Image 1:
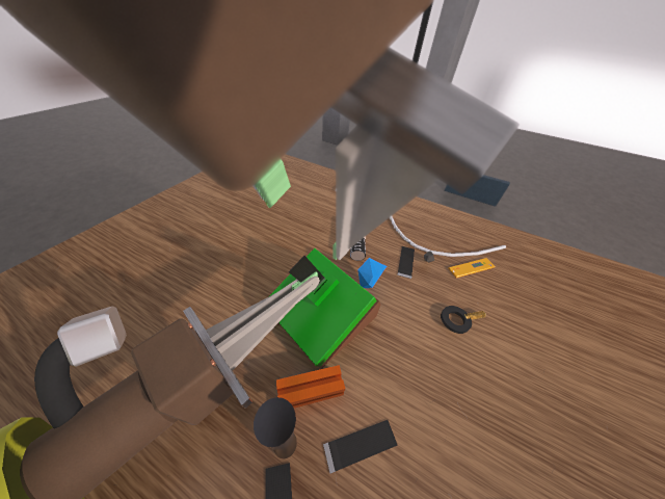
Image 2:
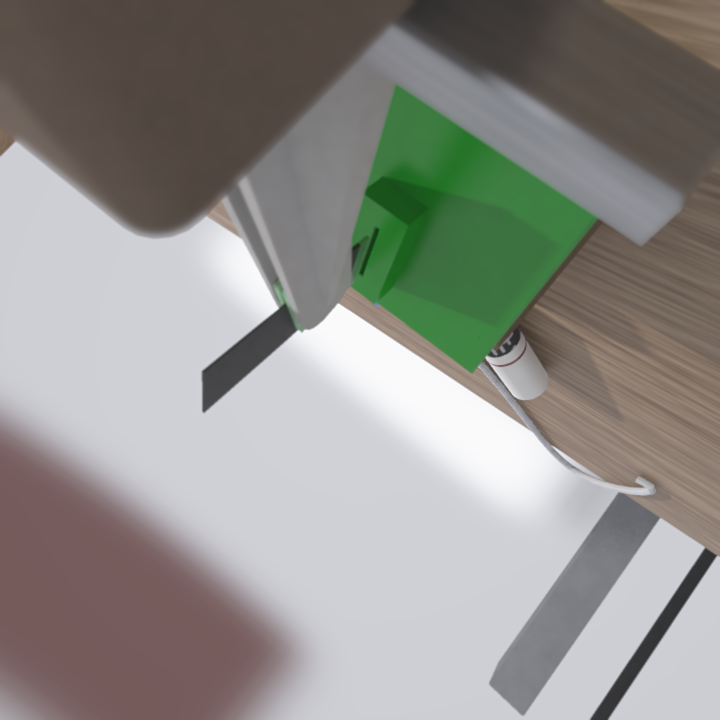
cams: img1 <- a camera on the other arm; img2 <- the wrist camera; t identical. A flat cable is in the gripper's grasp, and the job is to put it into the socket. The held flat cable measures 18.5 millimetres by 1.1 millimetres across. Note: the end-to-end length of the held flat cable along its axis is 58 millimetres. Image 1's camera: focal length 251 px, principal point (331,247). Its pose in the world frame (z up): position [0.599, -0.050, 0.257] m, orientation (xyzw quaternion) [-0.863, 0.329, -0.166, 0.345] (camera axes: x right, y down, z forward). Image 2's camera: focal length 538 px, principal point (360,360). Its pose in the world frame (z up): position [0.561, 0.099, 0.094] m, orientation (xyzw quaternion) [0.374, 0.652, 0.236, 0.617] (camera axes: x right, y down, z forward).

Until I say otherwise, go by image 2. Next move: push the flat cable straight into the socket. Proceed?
Yes. It's lined up and straight, so slide it straight in.
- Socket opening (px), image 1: (320,286)
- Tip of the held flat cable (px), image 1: (319,285)
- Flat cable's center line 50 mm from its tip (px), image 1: (300,267)
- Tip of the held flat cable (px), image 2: (359,260)
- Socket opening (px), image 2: (368,253)
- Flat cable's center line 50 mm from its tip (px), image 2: (230,370)
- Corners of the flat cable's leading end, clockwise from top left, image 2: (366,235), (369,237), (353,282), (350,280)
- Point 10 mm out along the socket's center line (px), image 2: (347,271)
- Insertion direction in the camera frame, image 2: [0.58, -0.60, 0.55]
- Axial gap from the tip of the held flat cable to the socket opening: 4 mm
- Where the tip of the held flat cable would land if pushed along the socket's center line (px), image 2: (368,253)
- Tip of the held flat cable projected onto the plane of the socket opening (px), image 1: (320,286)
